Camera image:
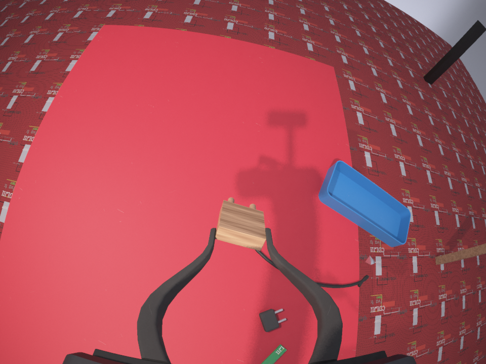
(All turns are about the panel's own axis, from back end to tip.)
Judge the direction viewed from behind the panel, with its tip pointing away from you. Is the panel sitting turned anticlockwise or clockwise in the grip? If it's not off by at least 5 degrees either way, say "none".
Clockwise
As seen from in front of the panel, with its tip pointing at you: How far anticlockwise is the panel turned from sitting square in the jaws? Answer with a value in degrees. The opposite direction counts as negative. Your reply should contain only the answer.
18
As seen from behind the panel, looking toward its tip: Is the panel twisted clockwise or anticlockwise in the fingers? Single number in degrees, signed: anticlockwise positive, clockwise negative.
-18
